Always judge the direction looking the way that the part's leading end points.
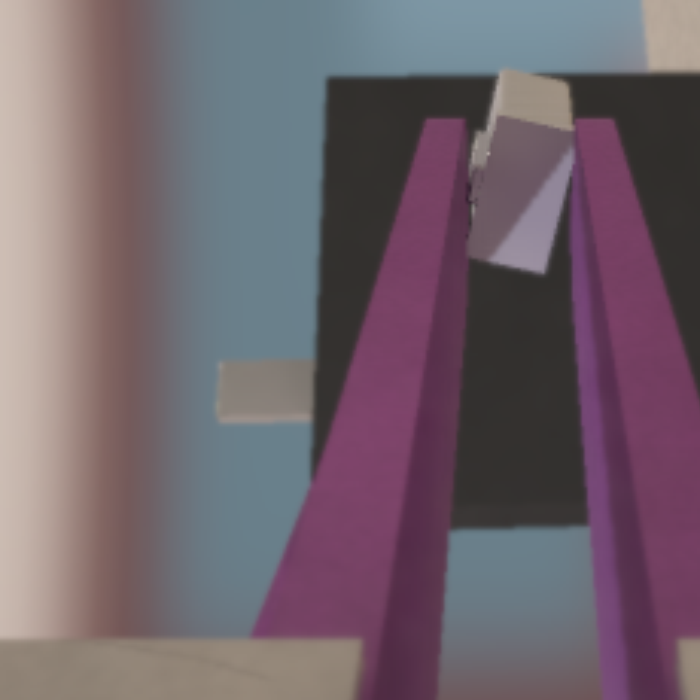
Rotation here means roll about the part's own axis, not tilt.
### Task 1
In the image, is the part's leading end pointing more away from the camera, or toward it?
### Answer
away
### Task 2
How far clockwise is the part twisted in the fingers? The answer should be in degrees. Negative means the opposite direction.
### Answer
13
